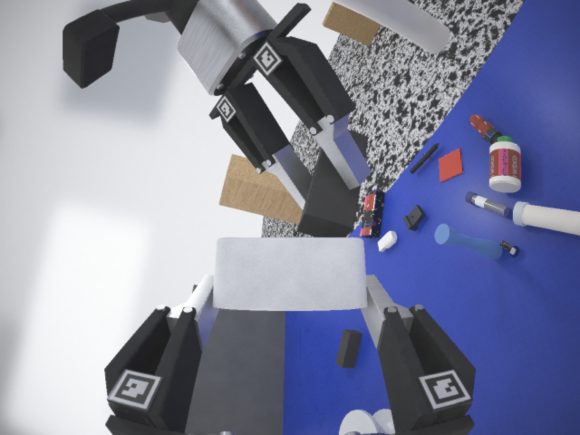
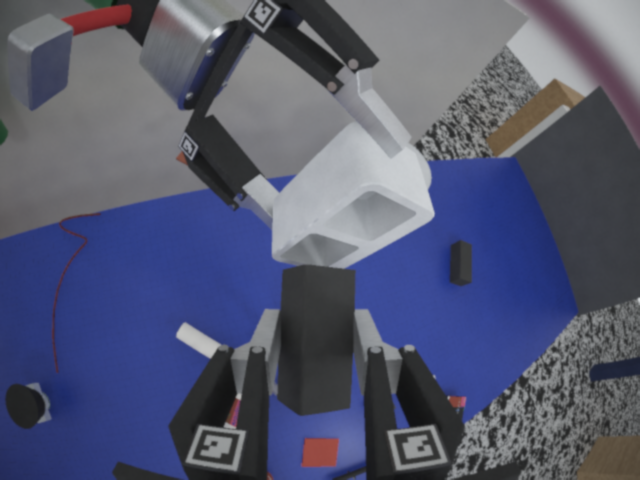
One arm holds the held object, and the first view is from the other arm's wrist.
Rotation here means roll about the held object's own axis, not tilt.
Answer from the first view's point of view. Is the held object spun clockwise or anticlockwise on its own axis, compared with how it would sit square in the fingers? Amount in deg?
29 degrees anticlockwise
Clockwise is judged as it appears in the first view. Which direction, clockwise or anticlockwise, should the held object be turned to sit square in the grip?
Clockwise
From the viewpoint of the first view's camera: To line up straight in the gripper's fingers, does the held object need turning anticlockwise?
No
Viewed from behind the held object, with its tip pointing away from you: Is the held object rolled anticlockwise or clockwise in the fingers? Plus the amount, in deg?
29 degrees clockwise
